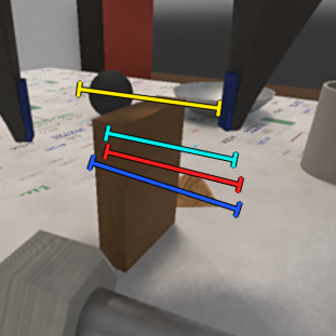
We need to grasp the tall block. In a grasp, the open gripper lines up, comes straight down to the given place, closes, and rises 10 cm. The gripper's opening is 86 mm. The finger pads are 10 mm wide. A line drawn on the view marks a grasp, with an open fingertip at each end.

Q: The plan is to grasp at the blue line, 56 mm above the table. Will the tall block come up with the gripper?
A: Yes
